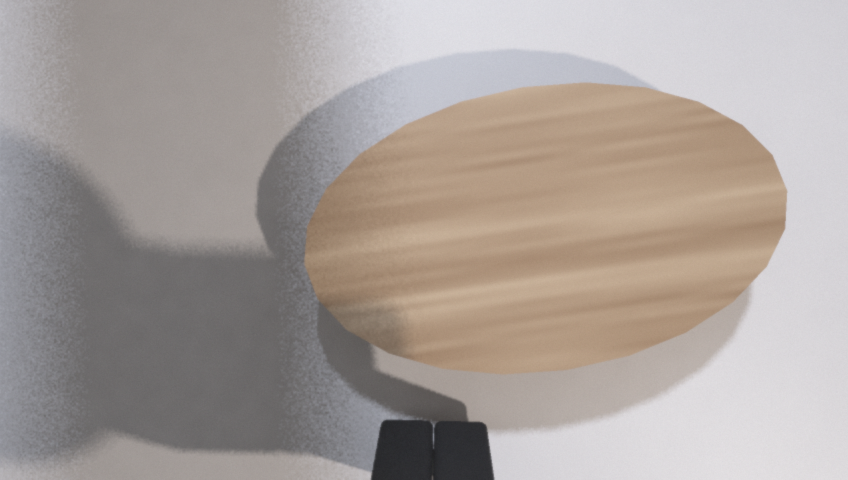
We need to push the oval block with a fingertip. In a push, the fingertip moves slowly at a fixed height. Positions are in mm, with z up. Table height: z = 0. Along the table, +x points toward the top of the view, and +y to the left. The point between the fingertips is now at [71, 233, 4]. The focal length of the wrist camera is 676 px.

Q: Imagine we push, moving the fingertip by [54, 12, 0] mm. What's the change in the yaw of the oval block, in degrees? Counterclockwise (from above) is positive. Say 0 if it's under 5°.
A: -33

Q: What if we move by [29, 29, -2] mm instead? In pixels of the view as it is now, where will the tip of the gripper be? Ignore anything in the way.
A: [321, 334]
